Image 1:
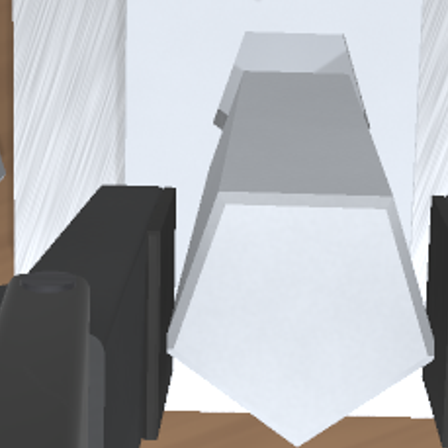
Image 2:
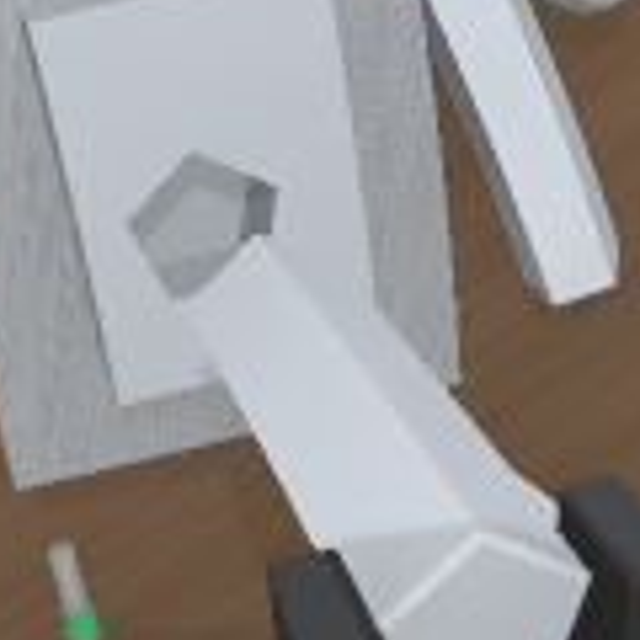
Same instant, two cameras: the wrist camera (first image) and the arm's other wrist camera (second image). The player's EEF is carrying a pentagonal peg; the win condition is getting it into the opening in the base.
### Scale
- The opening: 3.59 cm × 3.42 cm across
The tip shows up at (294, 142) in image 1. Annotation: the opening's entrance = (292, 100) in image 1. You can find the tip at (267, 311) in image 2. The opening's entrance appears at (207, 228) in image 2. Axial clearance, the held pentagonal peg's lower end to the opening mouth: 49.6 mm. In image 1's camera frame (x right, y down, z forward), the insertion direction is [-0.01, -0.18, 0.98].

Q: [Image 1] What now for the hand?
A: It's lined up and straight, so slide it straight in.
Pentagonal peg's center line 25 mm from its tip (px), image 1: (295, 169)
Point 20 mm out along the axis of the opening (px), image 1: (293, 114)
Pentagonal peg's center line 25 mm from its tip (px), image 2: (305, 366)
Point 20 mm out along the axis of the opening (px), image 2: (229, 259)
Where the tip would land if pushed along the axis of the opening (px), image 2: (207, 227)
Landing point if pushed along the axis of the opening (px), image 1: (292, 101)
